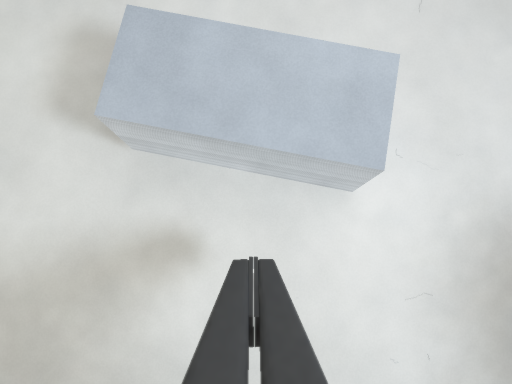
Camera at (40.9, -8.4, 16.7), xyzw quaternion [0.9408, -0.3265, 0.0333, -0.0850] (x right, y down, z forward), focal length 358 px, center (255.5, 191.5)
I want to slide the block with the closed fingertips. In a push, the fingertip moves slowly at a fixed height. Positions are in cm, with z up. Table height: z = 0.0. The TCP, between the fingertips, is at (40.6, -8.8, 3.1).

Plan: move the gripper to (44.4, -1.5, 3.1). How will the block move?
It slides, and turns clockwise by about 25° (seen from above).

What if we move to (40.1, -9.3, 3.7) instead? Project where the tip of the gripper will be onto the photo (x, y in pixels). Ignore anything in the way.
(249, 294)

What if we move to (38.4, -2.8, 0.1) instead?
(136, 196)

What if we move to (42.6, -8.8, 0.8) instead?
(288, 240)

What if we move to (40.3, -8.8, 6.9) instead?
(243, 283)

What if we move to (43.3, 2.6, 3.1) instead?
(137, 16)
